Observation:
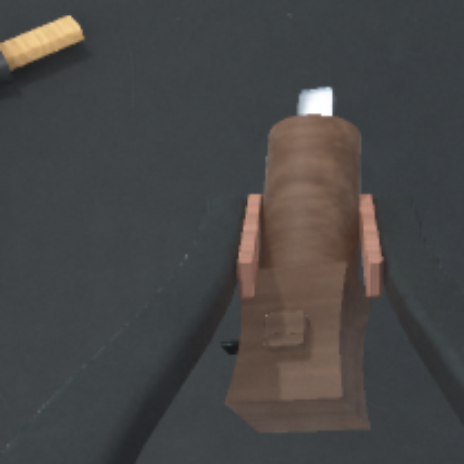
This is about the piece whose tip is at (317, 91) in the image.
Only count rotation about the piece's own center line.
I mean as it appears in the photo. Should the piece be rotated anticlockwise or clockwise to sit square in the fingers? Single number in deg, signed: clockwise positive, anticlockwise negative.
18
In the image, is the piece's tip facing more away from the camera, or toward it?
away
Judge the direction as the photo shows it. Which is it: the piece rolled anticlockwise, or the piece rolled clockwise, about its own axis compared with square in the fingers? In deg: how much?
anticlockwise, 18°
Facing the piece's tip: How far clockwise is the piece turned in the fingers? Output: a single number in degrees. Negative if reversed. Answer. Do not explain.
18
